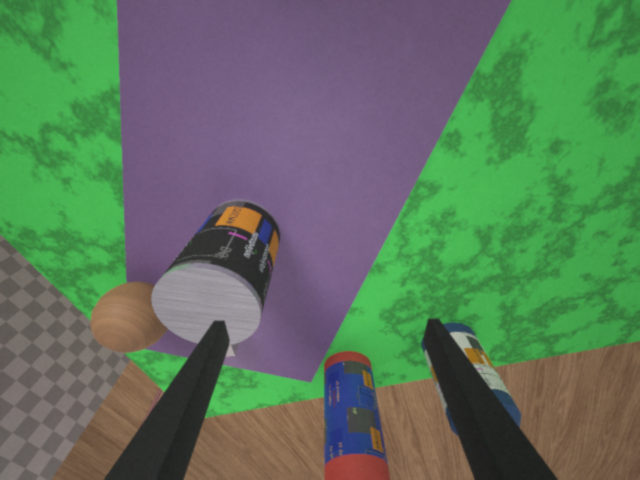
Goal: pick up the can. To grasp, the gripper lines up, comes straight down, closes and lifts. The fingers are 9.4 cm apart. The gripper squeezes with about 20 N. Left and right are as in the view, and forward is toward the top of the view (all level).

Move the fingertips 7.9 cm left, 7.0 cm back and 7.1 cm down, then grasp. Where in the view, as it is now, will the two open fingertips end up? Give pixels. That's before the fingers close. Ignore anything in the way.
[171, 320] and [284, 319]

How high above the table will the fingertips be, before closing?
8.7 cm

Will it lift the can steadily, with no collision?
No.
